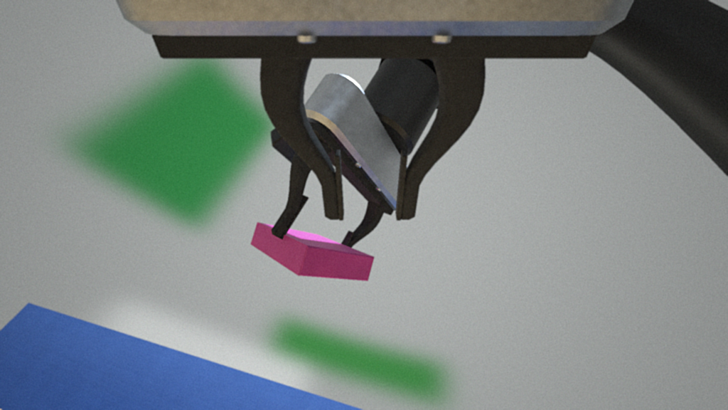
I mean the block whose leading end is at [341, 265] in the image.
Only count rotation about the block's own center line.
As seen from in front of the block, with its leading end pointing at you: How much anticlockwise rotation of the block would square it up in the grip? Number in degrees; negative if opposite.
-16
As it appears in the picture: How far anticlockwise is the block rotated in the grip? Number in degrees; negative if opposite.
+16
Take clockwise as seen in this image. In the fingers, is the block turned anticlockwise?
Yes
